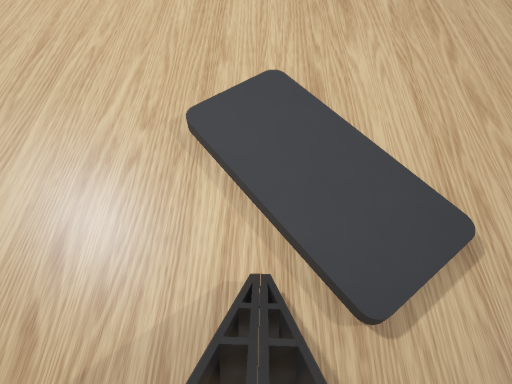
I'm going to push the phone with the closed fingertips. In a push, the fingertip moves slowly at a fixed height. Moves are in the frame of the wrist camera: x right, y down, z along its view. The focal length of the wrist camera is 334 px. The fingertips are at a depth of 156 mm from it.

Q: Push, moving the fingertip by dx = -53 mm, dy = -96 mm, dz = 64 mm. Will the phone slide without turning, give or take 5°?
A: Yes

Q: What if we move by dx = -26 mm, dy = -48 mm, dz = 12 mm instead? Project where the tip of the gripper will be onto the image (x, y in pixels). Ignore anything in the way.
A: (207, 182)
